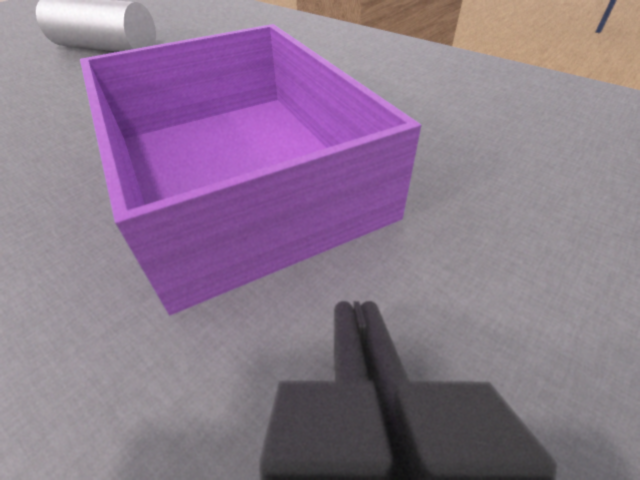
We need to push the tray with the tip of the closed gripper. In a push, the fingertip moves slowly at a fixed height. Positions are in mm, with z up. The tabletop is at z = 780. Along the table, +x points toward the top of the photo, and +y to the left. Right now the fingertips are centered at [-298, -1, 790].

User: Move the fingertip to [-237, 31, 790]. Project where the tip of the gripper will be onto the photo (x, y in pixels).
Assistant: [279, 217]

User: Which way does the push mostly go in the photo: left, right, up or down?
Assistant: up

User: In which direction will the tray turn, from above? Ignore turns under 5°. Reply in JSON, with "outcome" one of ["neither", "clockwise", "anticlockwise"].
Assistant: {"outcome": "neither"}
